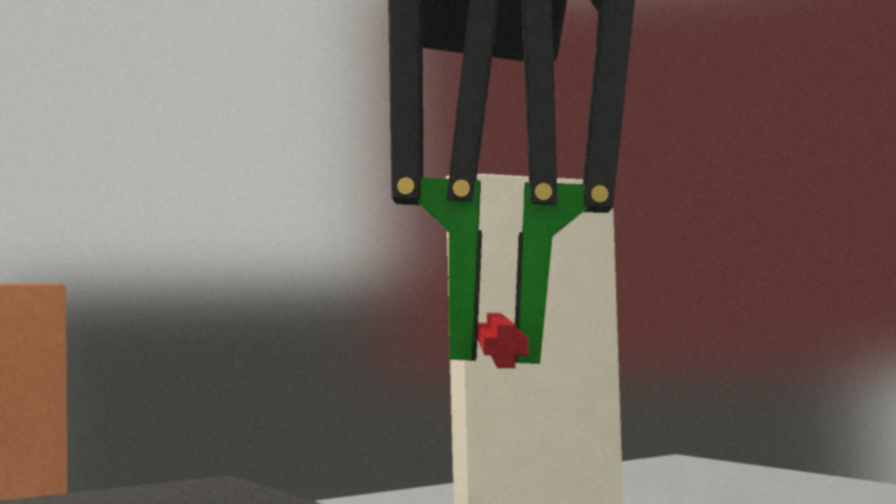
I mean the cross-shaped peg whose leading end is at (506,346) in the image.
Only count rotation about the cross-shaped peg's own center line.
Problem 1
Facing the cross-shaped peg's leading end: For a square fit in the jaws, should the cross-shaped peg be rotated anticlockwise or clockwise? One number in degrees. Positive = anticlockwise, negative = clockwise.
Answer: -2.3
